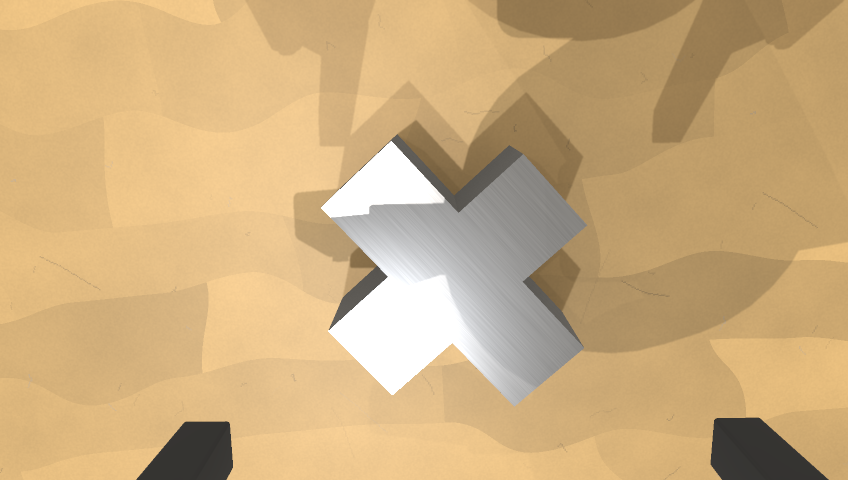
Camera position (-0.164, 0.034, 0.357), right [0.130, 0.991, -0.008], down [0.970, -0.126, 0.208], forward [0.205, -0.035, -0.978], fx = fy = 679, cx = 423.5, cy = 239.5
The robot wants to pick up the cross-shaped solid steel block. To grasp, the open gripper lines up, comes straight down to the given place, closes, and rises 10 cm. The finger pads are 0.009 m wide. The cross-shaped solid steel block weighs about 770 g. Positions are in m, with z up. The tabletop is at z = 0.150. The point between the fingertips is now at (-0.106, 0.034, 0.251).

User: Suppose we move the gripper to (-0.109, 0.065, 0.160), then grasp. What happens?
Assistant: A finger hits the cross-shaped solid steel block on the way in.

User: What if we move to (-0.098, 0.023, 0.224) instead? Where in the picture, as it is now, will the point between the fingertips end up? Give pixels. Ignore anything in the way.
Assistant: (418, 420)
